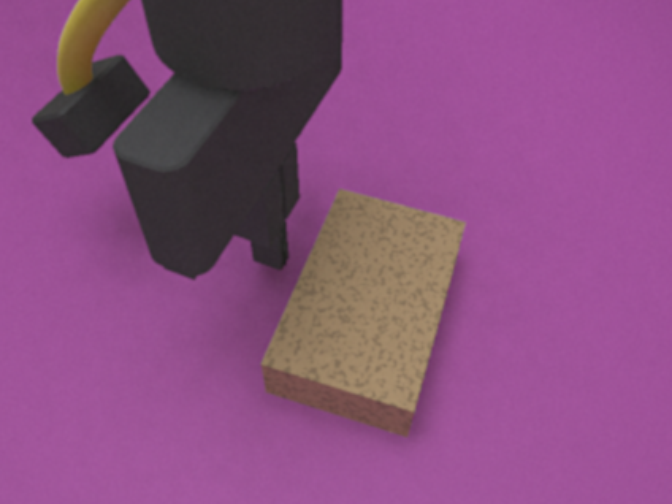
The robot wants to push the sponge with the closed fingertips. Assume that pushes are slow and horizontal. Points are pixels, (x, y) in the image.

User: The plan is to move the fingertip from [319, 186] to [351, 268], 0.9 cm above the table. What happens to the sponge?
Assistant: It slides, and turns clockwise by about 15° (seen from above).
